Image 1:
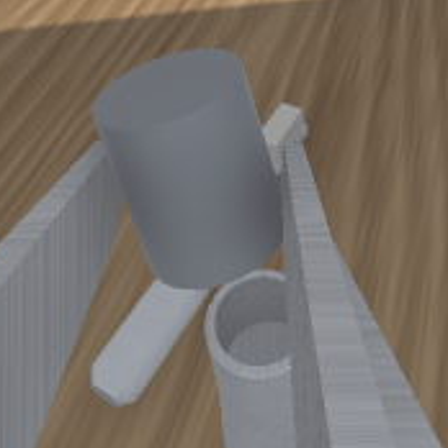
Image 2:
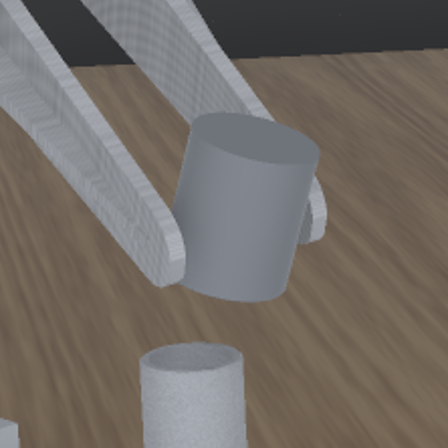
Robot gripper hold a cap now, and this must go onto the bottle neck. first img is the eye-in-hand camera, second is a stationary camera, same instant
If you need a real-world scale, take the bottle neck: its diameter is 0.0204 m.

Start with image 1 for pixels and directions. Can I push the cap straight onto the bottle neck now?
No. Swing the cap's upper end 6° right and 16° to the near side, pivoting on its leading end. Shift the cap 4 mm right and 6 mm to the near side. Then slide it straight on.
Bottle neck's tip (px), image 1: (260, 319)
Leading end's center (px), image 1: (218, 235)
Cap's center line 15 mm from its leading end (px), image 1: (193, 162)
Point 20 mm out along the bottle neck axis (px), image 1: (247, 248)
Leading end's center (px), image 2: (223, 274)
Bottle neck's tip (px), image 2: (191, 356)
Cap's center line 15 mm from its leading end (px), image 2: (239, 206)
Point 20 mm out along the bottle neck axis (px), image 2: (186, 261)
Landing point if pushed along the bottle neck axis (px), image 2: (227, 357)
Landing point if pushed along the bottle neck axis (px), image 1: (231, 295)
